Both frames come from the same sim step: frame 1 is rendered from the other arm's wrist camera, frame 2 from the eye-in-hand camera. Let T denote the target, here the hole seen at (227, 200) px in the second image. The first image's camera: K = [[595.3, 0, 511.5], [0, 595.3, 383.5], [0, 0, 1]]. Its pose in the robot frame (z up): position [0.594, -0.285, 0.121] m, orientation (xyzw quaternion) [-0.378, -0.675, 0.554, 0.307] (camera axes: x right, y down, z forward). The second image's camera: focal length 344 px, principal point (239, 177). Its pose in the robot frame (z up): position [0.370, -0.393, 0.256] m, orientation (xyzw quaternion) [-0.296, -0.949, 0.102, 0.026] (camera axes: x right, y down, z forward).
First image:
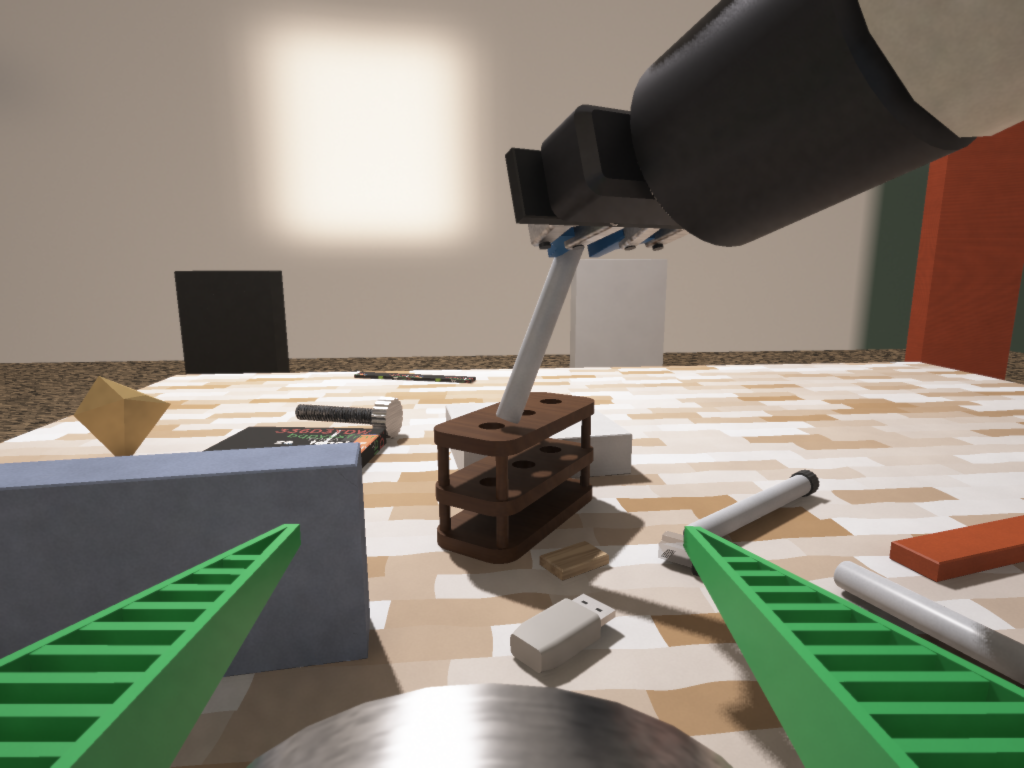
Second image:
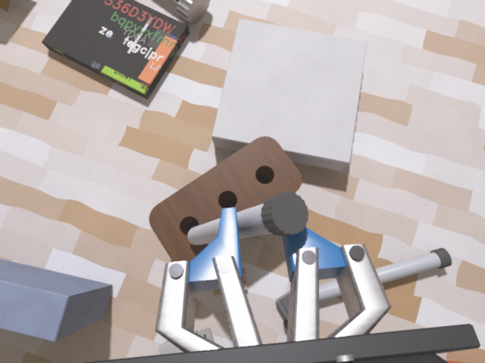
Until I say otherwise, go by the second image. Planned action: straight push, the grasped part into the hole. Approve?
Not yet. Tilt the grasped part's tail end 23 deg left, pivoting on its lower end. Shift the grasped part 17.7 mm right and 21.3 mm up in the image. Then guide it straight in.
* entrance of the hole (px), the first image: (523, 412)
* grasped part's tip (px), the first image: (506, 419)
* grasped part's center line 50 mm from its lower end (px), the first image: (548, 309)
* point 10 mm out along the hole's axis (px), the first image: (523, 391)
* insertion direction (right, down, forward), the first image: [0.00, 0.98, 0.20]
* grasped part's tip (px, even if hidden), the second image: (196, 236)
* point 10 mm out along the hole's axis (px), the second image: (226, 197)
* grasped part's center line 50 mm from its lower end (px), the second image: (227, 228)
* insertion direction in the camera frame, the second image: [0.01, 0.21, 0.98]
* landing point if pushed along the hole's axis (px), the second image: (197, 236)
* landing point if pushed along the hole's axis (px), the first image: (506, 428)
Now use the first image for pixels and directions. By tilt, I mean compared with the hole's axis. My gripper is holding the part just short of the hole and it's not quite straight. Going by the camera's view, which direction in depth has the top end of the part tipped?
Away from the camera
